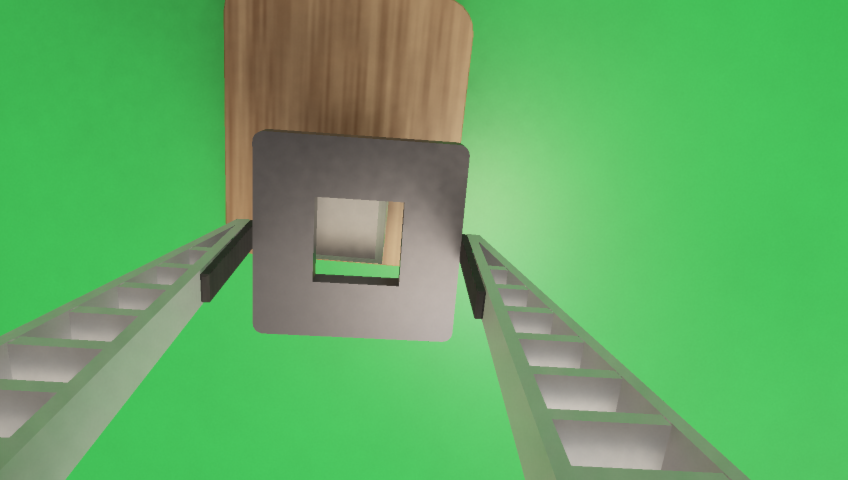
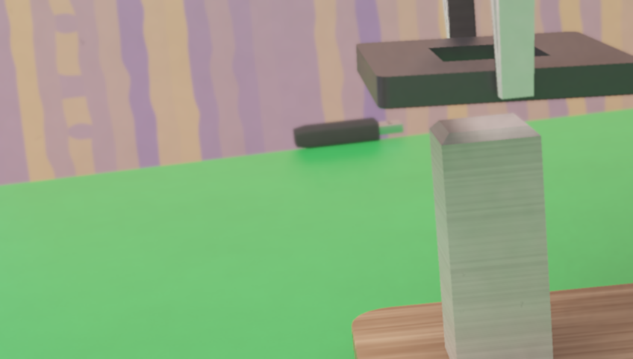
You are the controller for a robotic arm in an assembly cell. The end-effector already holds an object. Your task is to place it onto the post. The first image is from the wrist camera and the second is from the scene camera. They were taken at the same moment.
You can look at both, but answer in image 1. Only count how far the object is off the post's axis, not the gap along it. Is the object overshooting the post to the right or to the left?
right
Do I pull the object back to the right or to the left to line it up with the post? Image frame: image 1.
left
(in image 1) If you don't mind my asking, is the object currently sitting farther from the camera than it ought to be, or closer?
closer
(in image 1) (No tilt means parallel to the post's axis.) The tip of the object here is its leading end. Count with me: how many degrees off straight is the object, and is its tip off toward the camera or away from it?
3 degrees, away from the camera.
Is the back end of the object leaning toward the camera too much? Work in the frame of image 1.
Yes
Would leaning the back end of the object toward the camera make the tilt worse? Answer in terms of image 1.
Yes
